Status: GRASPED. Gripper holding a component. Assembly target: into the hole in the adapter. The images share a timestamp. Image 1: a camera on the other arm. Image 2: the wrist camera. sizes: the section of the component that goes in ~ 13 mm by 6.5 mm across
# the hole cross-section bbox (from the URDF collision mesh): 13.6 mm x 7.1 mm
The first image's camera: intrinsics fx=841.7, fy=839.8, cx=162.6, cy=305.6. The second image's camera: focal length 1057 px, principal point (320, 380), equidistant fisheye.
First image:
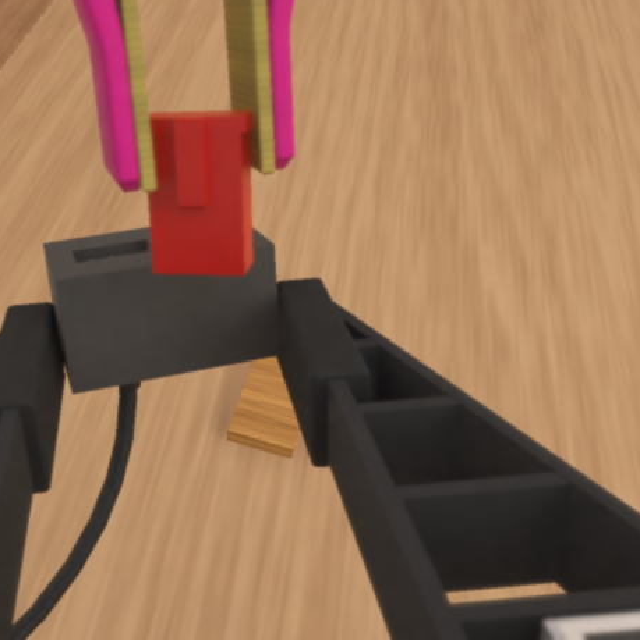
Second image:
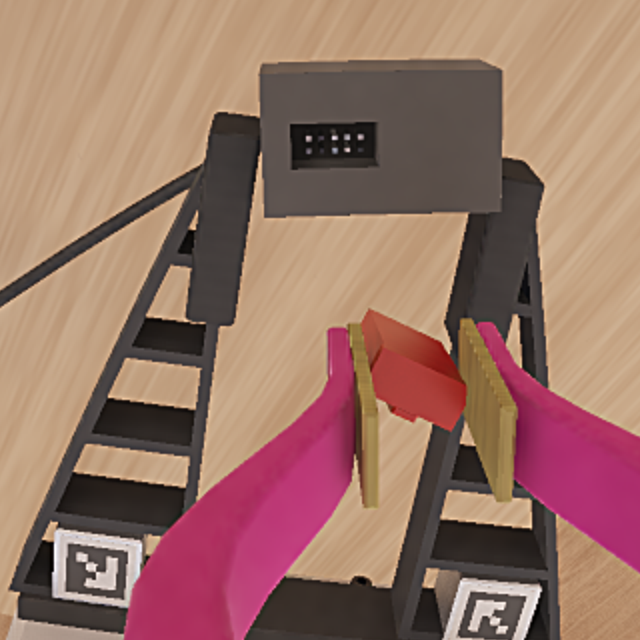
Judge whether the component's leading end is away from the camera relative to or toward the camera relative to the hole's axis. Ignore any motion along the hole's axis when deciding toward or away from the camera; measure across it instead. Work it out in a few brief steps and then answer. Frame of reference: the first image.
Tip at (203, 269), hole at (112, 250)
Gap along the axis ≈ 4.7 mm
Pushed straight in, it lands at (206, 300)
Its miss has a component of 58.6 px toward the camera
Scale that way ≈ 2.05 px/mm
Offset = 58.6 / 2.05 = 28.6 mm
Answer: Toward
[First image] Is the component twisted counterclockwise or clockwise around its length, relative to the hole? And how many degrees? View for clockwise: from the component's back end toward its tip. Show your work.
Across its tip, its midline runs from (159, 268) to (249, 270)
Matched to the hole, that would run from (158, 274) to (247, 263)
So it's rolled about 28° clockwise
Answer: Clockwise, 28°
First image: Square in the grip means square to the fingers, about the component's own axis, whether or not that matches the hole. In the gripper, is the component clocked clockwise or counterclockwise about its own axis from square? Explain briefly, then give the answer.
Across its tip, its midline runs from (159, 268) to (249, 270)
Square in the fingers, that would run from (158, 274) to (247, 263)
So it's rolled about 28° clockwise
Answer: Clockwise
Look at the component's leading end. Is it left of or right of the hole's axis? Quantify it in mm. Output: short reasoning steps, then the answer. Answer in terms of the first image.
Tip at (203, 269), hole at (112, 250)
Gap along the axis ≈ 4.7 mm
Pushed straight in, it lands at (206, 300)
Its miss has a component of 86.9 px right
Scale that way ≈ 6.29 px/mm
Offset = 86.9 / 6.29 = 13.8 mm
Answer: Right, 13.8 mm
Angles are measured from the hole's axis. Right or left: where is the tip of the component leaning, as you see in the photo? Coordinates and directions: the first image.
left
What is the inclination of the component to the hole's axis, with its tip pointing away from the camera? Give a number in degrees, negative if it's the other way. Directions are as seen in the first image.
-2
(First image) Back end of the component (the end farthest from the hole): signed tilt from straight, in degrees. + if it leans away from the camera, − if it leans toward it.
2°
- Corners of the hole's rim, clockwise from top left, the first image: (71, 251), (146, 239), (154, 250), (76, 262)
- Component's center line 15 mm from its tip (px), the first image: (198, 163)
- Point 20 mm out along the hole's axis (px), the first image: (97, 136)
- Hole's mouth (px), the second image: (335, 145)
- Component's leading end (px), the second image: (395, 342)
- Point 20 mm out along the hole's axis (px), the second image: (341, 169)
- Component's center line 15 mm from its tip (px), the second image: (410, 374)
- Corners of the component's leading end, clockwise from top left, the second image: (368, 307), (441, 341), (421, 376), (349, 343)
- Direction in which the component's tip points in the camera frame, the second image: [-0.08, -0.34, 0.94]
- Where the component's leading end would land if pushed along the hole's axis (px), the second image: (392, 332)
